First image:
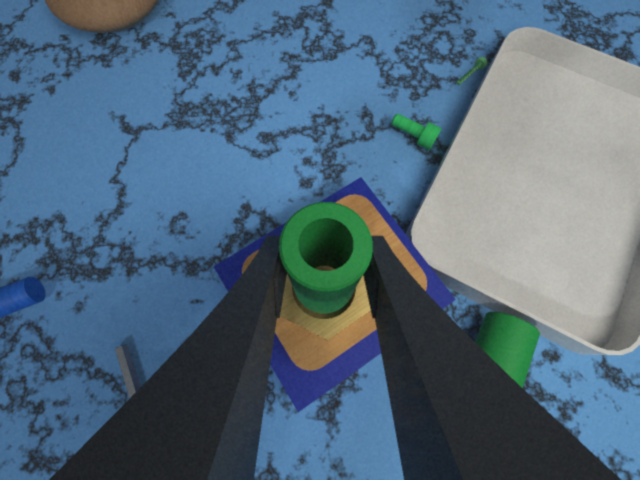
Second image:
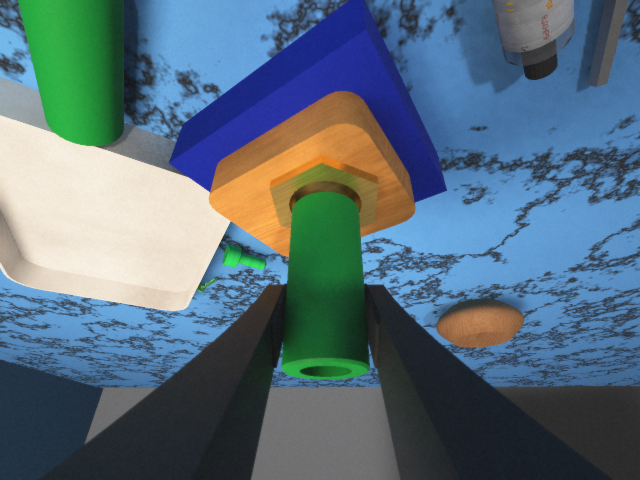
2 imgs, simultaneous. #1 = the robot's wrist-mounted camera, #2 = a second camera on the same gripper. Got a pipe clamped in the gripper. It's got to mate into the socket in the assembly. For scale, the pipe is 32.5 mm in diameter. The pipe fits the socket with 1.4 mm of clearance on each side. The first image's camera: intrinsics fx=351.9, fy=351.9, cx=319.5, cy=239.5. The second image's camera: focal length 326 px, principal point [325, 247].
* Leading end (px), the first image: [323, 283]
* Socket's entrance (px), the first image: [324, 286]
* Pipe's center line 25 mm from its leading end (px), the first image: [324, 273]
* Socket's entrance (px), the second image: [325, 206]
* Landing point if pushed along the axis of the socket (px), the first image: [323, 284]
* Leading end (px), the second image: [325, 214]
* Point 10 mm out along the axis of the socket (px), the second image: [325, 223]
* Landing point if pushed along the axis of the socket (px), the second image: [325, 208]
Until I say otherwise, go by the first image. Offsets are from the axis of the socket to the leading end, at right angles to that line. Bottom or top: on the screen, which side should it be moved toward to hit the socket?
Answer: bottom
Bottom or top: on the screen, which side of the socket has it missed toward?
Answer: top
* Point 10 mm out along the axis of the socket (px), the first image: [324, 283]
